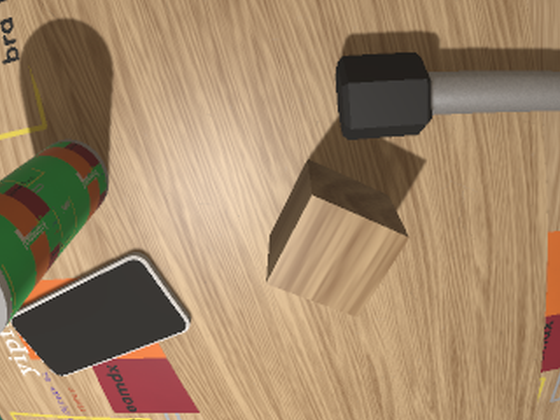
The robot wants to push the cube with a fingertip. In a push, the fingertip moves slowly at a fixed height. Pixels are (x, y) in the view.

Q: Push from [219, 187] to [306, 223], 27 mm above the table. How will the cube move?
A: It slides along with almost no turn.
